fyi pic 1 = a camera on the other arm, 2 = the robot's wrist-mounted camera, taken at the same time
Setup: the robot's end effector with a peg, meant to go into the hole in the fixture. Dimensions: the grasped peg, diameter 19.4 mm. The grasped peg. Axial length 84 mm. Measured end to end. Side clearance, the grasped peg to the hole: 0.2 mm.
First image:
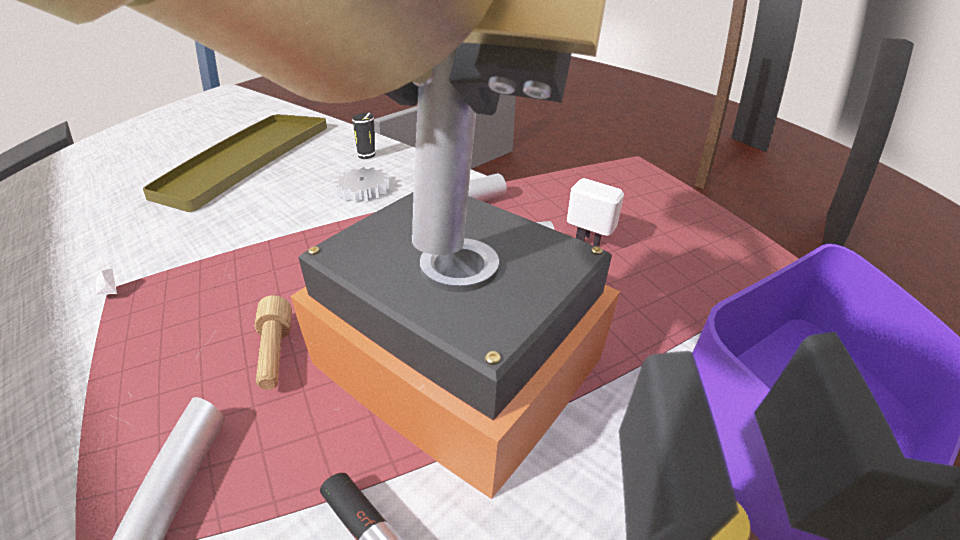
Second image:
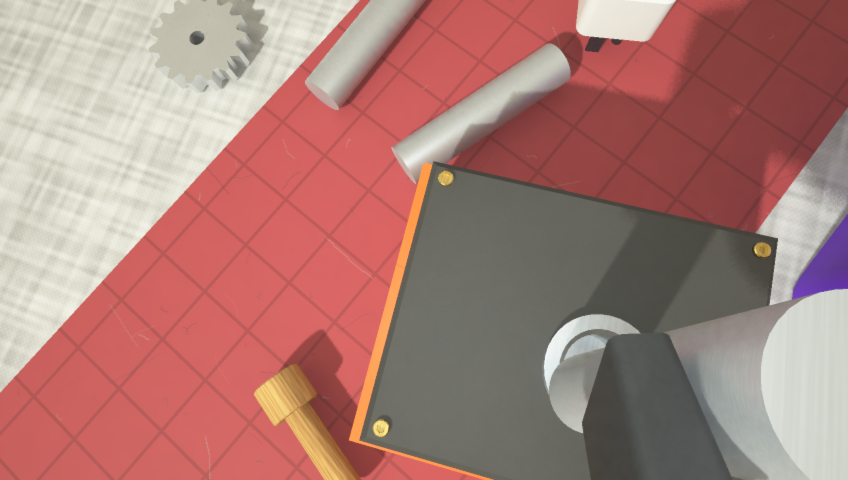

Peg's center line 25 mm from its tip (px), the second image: [623, 393]
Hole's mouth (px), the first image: [459, 260]
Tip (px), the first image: [437, 241]
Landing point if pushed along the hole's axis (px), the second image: [577, 388]
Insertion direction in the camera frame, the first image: [-0.02, 0.79, 0.61]
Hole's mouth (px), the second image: [600, 370]
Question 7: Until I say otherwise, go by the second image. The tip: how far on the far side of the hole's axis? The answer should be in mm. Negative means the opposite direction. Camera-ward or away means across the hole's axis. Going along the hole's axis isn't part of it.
-4.7
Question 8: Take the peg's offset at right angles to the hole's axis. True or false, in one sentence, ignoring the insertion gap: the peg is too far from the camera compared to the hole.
False, it is not too far from the camera.
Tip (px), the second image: [587, 393]
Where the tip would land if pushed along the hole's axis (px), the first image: [438, 262]
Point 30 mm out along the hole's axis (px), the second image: [642, 381]
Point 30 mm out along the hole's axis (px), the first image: [459, 191]
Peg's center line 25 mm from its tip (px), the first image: [441, 179]
